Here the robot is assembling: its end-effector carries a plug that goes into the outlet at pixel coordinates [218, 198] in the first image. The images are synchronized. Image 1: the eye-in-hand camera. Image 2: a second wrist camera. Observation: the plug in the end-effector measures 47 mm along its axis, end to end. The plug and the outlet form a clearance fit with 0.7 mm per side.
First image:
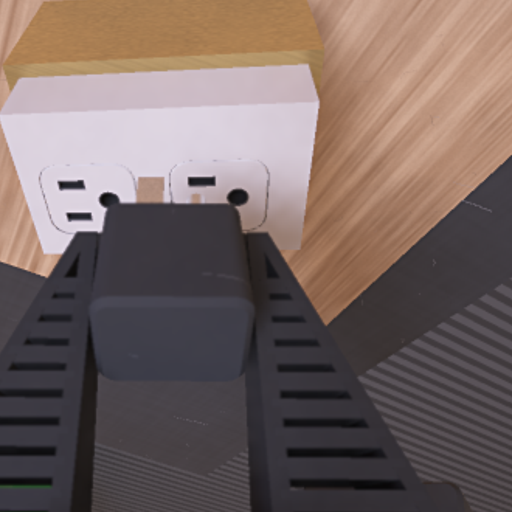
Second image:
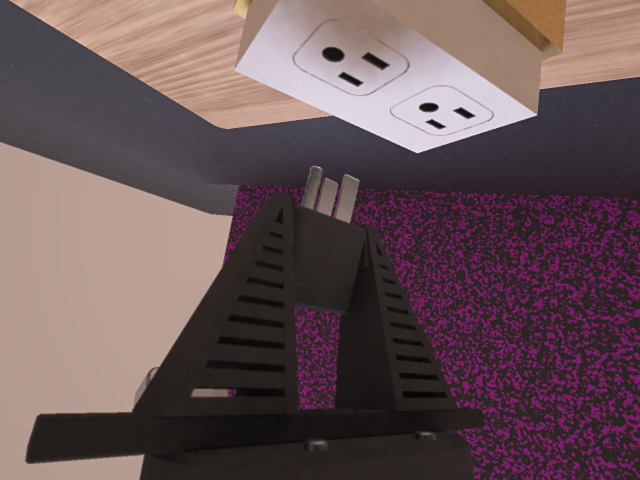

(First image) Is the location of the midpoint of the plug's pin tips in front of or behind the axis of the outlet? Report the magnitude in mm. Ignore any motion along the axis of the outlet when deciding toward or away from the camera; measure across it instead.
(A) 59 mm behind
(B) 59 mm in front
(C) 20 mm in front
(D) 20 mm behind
C

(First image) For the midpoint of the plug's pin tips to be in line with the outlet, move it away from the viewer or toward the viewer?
away

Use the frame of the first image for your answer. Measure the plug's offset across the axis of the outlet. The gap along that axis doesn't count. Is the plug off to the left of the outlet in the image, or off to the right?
It's off to the left.

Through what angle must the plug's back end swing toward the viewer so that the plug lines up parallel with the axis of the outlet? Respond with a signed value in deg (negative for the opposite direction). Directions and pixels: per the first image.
-3

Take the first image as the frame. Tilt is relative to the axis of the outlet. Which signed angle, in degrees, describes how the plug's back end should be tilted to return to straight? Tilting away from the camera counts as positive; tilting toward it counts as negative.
+3°

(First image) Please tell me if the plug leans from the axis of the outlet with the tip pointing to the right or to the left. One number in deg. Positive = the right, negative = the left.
-3

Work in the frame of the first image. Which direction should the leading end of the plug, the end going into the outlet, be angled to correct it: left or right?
right

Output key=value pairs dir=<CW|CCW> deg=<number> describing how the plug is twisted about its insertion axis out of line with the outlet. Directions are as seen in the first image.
dir=CW deg=4
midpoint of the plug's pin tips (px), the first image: [172, 200]
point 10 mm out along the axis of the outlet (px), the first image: [219, 218]
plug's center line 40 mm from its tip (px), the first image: [171, 317]
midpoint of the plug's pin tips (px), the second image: [330, 174]
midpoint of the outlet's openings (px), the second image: [349, 63]
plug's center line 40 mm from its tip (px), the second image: [303, 282]
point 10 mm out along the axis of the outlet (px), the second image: [344, 93]
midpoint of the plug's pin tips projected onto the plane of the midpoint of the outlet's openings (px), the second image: [342, 103]
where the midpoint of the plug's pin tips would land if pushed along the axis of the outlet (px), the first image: [177, 140]
